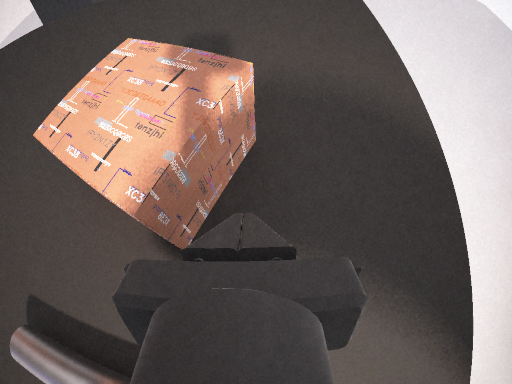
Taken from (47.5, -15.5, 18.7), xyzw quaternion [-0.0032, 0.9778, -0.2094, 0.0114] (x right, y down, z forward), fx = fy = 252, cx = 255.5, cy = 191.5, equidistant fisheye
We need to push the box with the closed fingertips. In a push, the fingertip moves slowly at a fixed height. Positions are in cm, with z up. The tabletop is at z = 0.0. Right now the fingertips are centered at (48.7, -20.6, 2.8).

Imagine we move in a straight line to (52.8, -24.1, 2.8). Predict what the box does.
It slides along with almost no turn.

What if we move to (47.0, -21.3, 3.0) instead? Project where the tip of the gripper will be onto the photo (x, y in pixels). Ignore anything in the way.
(270, 209)

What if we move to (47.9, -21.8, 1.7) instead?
(256, 209)

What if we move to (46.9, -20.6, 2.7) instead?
(271, 220)
